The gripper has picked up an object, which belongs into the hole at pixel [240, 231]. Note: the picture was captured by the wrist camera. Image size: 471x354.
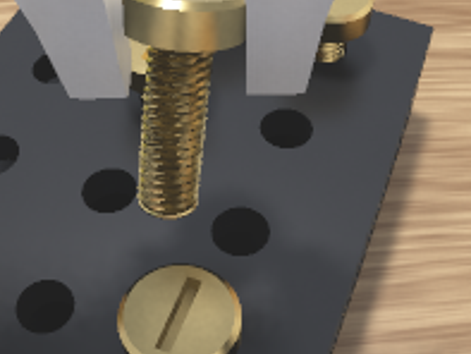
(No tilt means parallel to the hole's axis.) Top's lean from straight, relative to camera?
20° away from the camera.

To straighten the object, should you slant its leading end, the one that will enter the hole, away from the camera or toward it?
away

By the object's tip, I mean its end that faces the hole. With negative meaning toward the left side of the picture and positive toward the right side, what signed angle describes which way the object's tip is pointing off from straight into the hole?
-8°

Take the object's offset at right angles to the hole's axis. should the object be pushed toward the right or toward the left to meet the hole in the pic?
toward the right

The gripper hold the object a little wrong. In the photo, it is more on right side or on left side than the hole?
Left side

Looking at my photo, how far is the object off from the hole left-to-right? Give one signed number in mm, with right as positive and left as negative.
-10.1 mm

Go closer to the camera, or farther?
Farther.

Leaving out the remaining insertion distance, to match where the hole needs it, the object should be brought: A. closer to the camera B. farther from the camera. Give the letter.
B

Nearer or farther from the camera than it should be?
nearer
